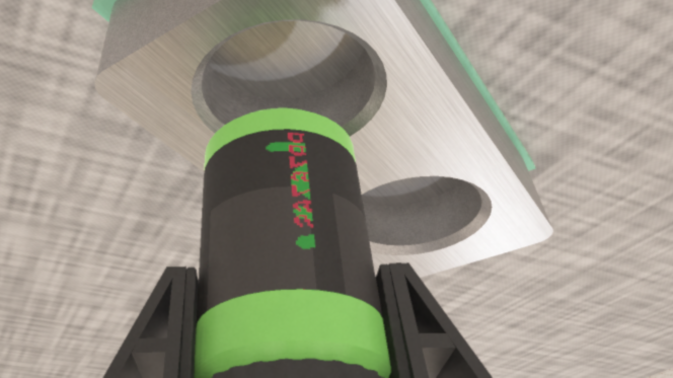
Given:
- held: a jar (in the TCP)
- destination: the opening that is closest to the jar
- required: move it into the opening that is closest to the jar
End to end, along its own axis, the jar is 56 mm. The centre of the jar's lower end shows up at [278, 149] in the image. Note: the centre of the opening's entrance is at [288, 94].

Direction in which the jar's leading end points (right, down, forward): [-0.01, -0.72, 0.69]
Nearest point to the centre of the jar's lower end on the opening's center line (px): [291, 133]
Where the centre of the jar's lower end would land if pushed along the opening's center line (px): [276, 111]

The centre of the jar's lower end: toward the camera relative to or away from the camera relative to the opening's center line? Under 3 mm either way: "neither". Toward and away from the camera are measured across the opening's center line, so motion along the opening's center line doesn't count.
Away

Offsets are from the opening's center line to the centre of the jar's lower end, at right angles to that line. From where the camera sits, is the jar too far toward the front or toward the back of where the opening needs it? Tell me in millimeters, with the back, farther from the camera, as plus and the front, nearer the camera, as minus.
+5 mm

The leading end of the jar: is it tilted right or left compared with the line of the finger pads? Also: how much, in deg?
Right, 0.1°
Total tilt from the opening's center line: 0.1°
